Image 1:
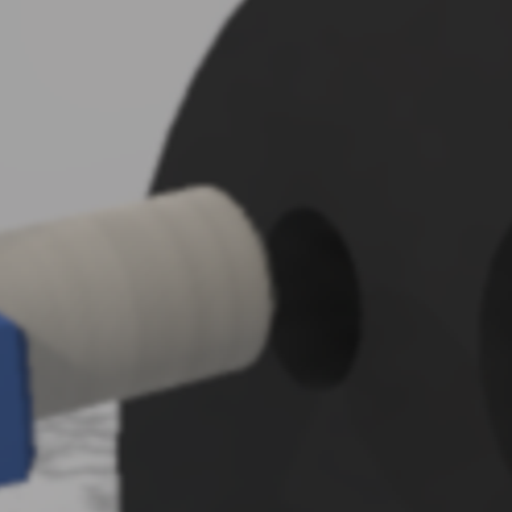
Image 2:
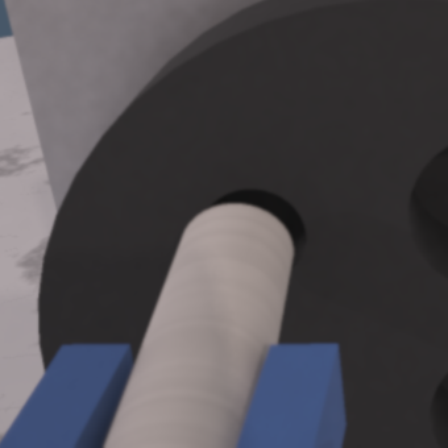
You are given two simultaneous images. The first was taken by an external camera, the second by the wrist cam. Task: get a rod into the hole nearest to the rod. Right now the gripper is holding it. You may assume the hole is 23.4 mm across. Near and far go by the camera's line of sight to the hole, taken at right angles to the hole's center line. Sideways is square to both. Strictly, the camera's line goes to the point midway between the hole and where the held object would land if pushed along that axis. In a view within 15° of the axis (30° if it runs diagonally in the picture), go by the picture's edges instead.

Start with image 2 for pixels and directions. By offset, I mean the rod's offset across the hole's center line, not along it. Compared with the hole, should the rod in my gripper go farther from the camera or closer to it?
It should go farther from the camera.

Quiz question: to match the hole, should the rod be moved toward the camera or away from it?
Away from it

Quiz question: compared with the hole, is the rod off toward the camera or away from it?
Toward it

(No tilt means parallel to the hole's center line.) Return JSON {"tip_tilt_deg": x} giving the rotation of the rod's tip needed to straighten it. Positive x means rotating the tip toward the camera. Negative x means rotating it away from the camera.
{"tip_tilt_deg": -5}

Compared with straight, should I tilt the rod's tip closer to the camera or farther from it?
Farther from the camera.

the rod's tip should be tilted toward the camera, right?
no

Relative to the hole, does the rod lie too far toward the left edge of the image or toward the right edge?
It lies too far toward the left edge.

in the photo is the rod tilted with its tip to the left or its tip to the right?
left
